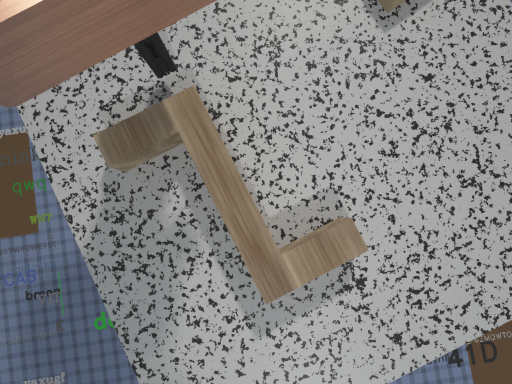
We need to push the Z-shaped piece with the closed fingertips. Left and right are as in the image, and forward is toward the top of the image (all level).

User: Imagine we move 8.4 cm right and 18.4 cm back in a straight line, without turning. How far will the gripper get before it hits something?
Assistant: About 1.9 cm
